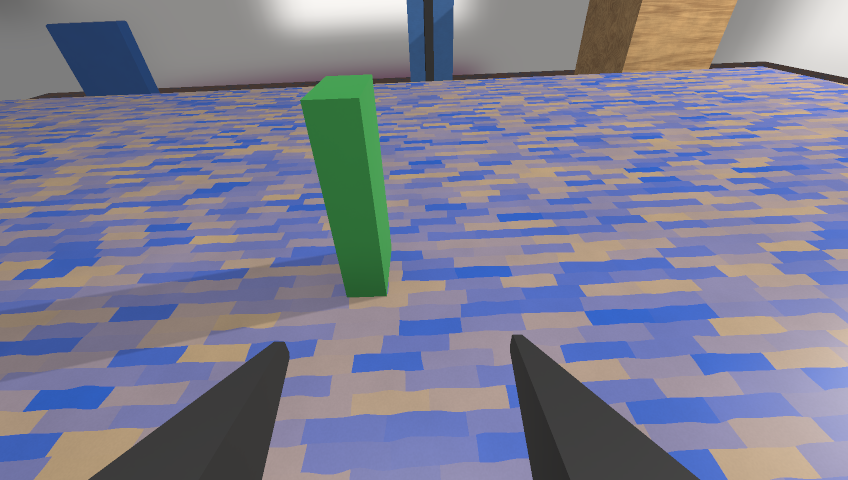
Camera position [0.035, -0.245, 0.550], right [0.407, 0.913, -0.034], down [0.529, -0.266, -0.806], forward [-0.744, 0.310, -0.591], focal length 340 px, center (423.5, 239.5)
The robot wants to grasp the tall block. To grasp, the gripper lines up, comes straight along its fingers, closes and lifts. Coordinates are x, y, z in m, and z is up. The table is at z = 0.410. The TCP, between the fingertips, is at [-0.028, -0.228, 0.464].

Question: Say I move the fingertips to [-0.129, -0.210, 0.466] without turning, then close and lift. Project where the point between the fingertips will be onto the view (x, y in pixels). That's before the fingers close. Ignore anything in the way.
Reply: [363, 186]

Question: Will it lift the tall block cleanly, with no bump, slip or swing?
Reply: Yes.

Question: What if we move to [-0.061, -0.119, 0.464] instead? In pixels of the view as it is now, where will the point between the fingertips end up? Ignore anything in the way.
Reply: [590, 209]

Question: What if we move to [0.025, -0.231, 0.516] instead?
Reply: [534, 433]

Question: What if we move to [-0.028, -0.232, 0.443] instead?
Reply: [394, 386]

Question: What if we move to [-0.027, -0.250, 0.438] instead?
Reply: [344, 420]

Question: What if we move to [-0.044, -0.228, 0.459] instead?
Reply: [383, 318]

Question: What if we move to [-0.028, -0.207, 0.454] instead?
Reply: [458, 339]

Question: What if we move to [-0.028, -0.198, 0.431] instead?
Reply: [477, 369]
